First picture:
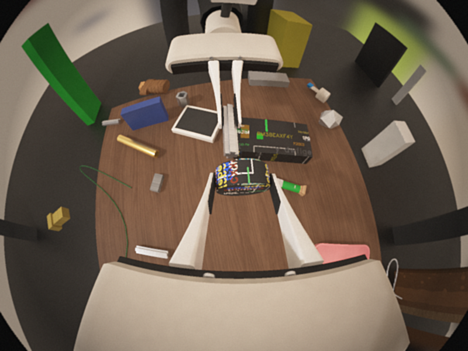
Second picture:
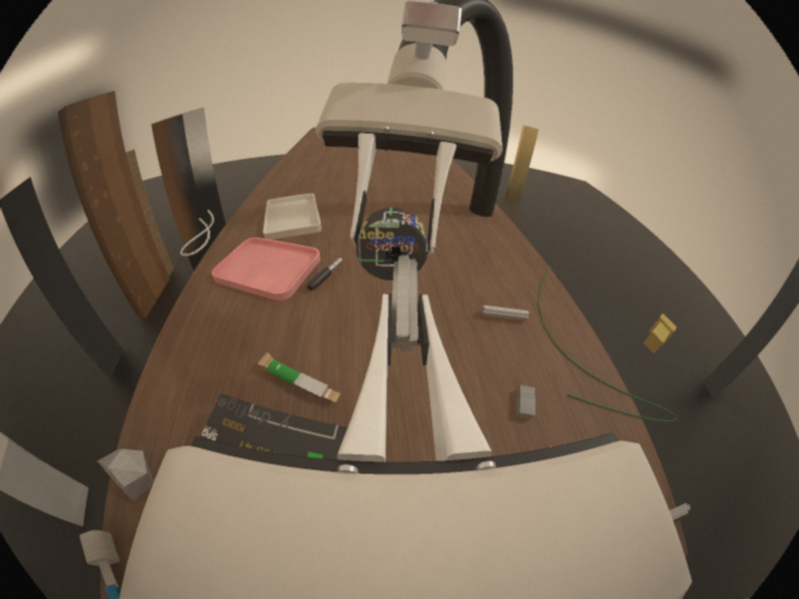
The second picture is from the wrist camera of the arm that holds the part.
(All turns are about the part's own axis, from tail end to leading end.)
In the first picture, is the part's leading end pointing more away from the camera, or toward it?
Toward
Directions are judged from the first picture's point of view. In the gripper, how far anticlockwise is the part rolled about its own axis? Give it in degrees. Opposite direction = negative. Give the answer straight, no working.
-13.2
